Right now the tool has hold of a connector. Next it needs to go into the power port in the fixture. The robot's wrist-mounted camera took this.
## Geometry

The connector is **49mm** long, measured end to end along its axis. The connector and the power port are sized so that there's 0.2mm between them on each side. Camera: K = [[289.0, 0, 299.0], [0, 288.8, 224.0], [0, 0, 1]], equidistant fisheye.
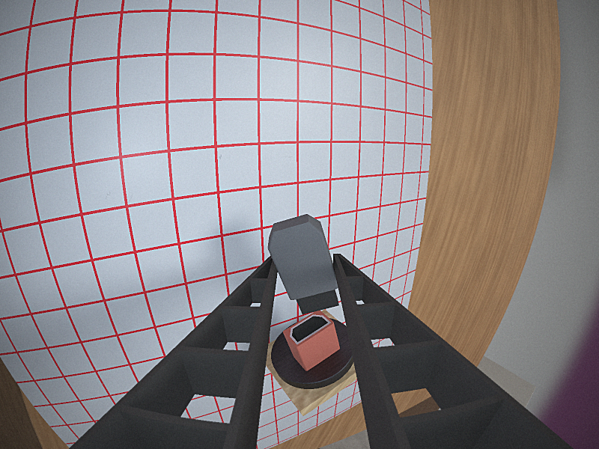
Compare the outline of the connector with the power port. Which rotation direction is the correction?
Counterclockwise

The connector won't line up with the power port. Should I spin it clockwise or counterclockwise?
Spin it 30° counterclockwise.

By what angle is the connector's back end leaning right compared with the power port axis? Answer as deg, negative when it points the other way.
-3

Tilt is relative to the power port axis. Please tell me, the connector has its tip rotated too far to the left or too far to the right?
Too far to the right.

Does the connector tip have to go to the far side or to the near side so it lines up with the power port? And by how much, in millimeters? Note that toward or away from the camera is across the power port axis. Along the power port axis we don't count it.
Near side, 2.3 mm

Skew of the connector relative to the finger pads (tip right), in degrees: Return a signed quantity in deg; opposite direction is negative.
16

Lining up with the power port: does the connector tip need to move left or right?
Left

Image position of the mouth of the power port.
(308, 327)

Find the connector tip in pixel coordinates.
(320, 304)

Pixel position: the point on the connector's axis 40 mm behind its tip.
(296, 239)

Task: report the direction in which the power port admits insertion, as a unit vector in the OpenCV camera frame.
[0.24, 0.86, 0.44]

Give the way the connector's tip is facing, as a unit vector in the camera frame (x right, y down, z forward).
[0.29, 0.85, 0.44]

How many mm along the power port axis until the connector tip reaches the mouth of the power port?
11.6 mm

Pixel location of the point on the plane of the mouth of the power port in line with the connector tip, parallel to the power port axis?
(324, 319)
